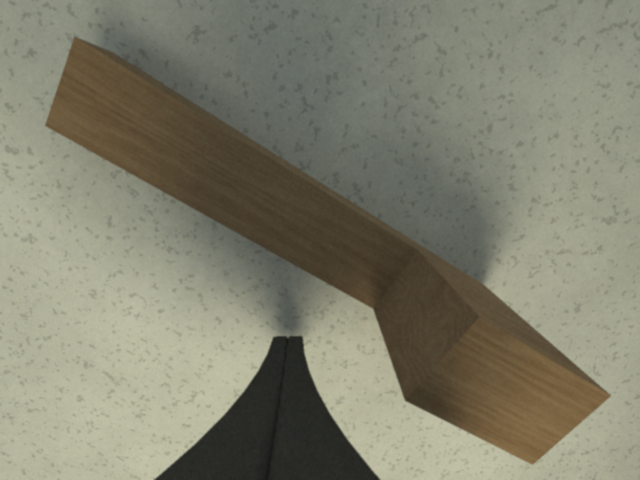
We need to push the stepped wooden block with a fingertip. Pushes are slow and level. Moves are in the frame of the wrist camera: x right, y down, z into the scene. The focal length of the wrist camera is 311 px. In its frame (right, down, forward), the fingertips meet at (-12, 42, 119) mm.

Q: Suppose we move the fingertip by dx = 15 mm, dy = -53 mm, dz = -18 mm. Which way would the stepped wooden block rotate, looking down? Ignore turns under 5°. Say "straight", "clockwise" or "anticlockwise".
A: clockwise

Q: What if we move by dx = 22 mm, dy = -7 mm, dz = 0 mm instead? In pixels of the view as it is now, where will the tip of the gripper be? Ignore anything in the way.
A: (344, 330)

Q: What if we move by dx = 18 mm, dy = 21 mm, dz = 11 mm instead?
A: (333, 389)
